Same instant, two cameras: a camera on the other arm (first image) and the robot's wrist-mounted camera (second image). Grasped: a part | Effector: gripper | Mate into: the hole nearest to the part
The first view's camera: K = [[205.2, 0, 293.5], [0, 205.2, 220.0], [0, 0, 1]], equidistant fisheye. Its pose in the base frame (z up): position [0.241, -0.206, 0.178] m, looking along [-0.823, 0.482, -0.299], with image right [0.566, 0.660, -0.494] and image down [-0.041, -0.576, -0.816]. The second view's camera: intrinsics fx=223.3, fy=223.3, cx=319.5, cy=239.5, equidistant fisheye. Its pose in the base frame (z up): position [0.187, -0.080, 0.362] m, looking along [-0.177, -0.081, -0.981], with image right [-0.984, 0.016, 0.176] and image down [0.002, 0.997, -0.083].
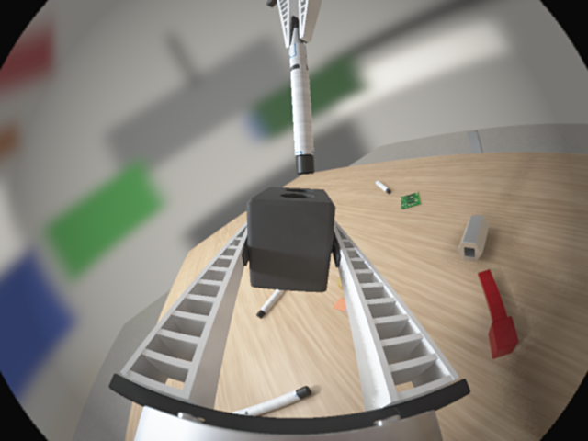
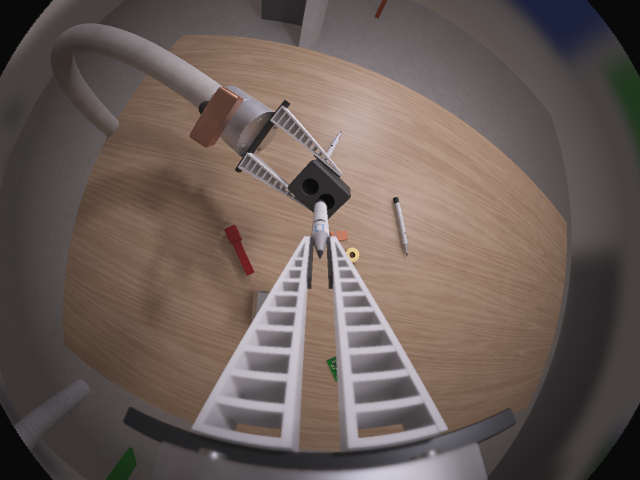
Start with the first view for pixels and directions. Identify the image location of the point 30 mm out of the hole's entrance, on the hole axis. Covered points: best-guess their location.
x=300, y=140
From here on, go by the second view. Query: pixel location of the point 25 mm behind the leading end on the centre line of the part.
x=320, y=211
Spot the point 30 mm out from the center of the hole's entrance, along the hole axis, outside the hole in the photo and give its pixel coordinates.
x=322, y=209
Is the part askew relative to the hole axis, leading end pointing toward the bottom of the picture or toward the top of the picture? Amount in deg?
1° down
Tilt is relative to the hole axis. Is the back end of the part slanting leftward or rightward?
It slants rightward.
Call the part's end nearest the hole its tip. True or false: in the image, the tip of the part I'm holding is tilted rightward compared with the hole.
False
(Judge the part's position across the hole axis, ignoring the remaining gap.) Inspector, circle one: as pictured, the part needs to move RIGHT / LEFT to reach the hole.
Right
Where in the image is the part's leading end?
x=320, y=204
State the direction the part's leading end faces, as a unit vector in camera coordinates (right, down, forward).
[0.00, -0.37, 0.93]
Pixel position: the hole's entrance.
x=326, y=201
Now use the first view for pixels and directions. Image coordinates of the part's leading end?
x=305, y=174
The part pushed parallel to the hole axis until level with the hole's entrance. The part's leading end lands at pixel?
x=304, y=191
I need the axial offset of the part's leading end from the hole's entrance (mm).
10.0
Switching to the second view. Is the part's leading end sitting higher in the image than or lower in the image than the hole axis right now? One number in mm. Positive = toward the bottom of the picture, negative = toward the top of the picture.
0.7
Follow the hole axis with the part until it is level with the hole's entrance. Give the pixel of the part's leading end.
x=321, y=202
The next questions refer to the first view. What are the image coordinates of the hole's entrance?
x=299, y=190
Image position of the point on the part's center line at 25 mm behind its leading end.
x=303, y=132
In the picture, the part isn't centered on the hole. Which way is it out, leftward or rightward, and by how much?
Rightward, 3.4 mm
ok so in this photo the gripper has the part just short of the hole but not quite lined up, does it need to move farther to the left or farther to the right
farther to the left
